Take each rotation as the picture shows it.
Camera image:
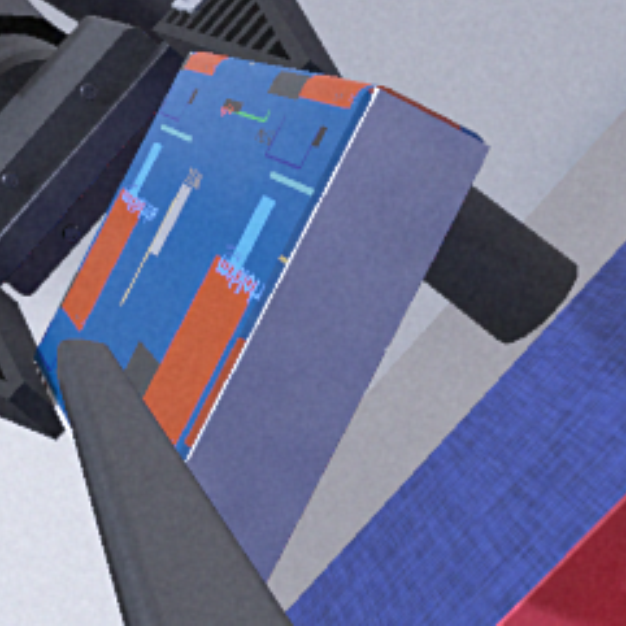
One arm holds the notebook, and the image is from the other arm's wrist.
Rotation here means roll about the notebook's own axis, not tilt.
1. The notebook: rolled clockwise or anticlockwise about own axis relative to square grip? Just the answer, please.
Anticlockwise

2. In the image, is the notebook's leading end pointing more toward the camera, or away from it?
Toward
